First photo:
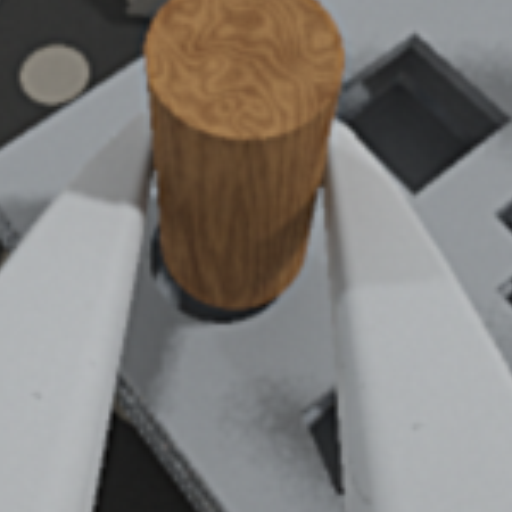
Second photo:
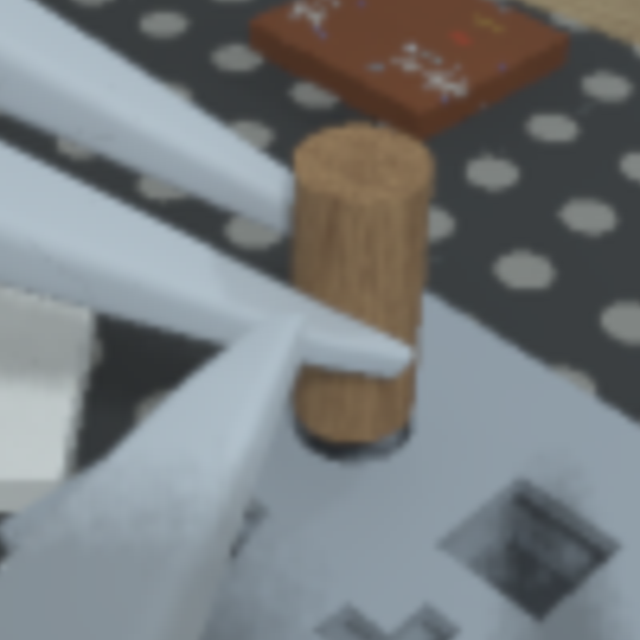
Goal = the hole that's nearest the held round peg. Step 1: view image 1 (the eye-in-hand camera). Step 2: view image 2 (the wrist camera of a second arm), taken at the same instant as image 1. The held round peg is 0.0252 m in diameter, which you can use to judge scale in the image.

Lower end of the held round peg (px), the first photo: (233, 238)
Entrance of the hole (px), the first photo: (220, 254)
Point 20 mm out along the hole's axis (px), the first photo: (222, 206)
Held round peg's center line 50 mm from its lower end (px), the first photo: (242, 85)
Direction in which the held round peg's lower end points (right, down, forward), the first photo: [0.04, 0.55, 0.84]
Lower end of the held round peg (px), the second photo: (353, 399)
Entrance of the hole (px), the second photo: (352, 419)
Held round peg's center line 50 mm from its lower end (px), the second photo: (361, 200)
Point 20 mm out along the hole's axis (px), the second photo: (355, 347)
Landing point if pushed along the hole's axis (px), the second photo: (352, 426)
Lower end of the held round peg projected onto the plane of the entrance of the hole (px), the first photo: (232, 256)
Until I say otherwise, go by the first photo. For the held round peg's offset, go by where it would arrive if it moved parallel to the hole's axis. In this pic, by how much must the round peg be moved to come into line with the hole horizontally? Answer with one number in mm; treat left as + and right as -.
+2.2 mm
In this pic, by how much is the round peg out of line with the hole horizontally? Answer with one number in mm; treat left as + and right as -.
-2.2 mm
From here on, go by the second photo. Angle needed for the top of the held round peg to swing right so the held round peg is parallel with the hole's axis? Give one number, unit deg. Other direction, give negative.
0
